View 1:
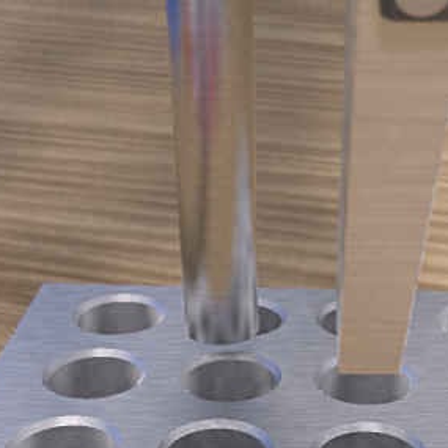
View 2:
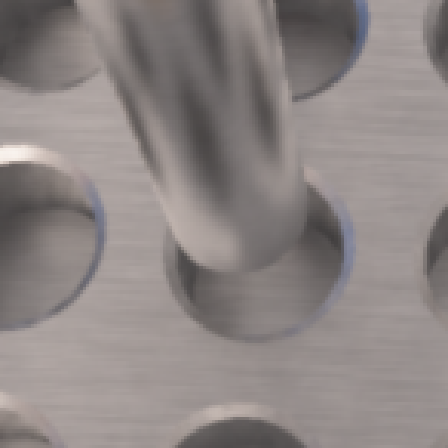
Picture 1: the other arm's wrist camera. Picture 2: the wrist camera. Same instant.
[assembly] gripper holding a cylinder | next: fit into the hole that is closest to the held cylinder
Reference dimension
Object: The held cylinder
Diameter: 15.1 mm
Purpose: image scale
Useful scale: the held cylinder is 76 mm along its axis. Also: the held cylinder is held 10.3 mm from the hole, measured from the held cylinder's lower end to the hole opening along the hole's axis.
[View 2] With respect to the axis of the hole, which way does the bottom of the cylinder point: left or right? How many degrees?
0.0 deg
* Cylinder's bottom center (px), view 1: (221, 328)
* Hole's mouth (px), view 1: (229, 375)
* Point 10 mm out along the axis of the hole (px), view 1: (228, 332)
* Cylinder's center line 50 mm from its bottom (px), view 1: (212, 79)
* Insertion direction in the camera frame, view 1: [-0.01, 0.85, 0.53]
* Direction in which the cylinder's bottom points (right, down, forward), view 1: [-0.01, 0.85, 0.53]
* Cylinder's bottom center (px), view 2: (238, 205)
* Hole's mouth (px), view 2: (259, 247)
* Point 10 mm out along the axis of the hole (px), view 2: (251, 218)
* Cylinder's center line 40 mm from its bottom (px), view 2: (193, 53)
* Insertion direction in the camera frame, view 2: [0.00, 0.43, 0.90]
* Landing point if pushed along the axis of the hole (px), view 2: (247, 235)
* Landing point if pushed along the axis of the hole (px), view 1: (223, 372)
